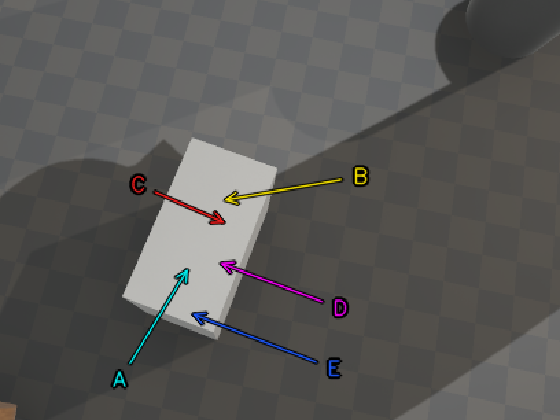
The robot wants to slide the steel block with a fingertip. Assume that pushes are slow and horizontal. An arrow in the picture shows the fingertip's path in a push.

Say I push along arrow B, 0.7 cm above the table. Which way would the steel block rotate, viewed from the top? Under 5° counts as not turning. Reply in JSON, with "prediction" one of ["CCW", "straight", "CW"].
{"prediction": "CCW"}

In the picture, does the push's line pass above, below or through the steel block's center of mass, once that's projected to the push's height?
Above it

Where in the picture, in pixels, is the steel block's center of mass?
(205, 247)

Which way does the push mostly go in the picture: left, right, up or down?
left

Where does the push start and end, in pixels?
From (341, 179) to (226, 199)
